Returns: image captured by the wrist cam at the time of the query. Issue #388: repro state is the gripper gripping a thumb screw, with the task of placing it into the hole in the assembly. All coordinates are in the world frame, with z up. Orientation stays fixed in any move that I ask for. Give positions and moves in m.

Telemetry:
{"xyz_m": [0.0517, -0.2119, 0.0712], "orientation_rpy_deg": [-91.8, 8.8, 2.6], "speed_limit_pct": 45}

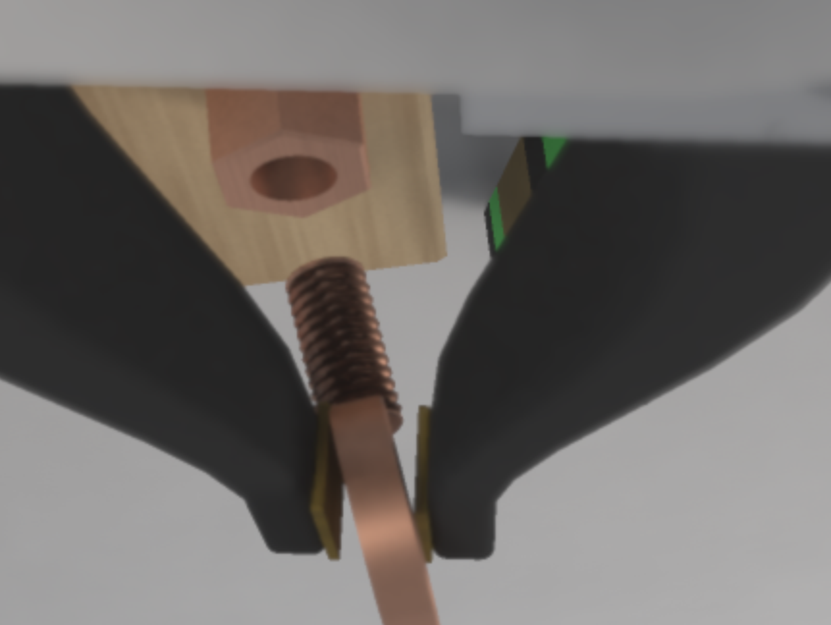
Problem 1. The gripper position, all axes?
[0.0517, -0.2119, 0.0712]

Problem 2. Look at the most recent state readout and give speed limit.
45%
